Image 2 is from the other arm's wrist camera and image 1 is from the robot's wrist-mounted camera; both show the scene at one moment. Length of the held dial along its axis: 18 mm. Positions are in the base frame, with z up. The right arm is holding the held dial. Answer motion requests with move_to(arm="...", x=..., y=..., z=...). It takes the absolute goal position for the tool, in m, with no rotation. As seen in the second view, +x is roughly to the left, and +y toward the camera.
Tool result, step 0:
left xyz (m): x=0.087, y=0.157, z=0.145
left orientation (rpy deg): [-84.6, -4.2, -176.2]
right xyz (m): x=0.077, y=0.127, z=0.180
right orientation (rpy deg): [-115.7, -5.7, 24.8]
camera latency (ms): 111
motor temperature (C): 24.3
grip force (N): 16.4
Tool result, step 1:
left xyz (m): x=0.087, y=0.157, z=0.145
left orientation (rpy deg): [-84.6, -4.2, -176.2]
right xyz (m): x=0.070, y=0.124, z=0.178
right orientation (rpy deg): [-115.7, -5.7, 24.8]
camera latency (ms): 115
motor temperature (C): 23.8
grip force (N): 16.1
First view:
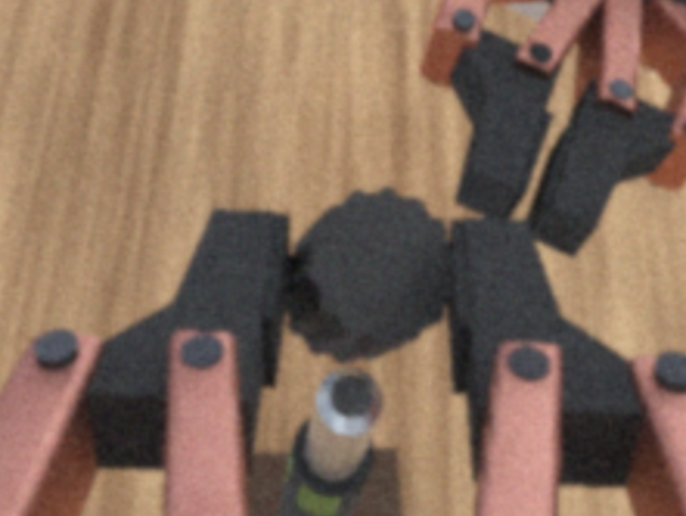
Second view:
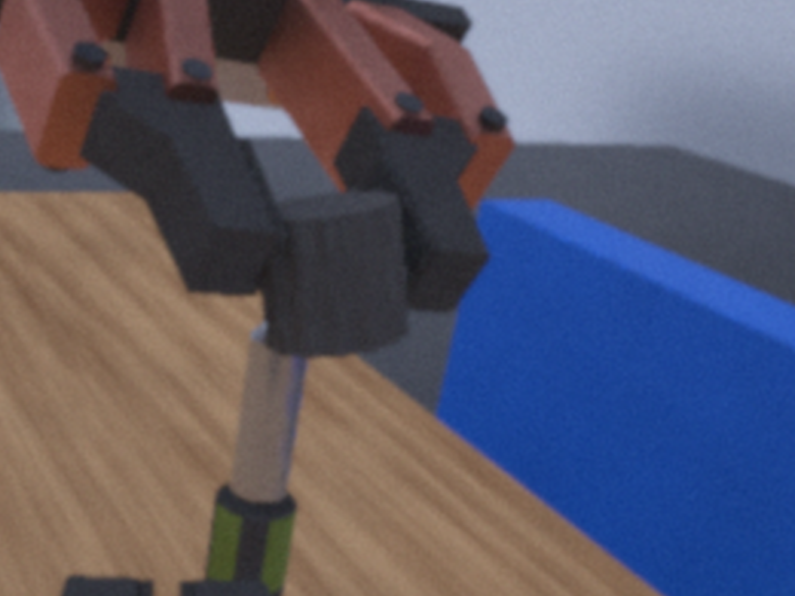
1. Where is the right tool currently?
x=0.070, y=0.124, z=0.178
